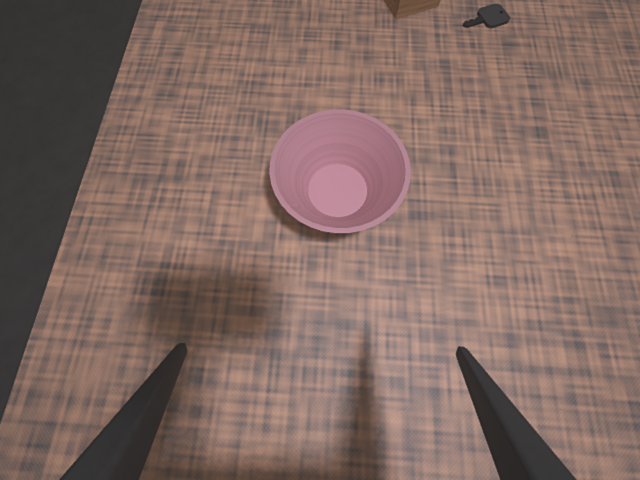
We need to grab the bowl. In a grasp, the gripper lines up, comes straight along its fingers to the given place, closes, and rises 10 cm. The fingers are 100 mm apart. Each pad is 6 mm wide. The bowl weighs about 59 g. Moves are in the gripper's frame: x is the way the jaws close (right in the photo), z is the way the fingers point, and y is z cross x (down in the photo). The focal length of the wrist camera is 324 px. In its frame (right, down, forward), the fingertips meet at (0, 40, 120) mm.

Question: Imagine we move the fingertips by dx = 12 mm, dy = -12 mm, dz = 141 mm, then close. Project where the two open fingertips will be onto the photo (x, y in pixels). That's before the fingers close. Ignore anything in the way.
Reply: (271, 180) and (409, 181)

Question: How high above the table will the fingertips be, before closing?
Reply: 20 mm

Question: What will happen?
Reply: It's held firmly, and lifts cleanly.
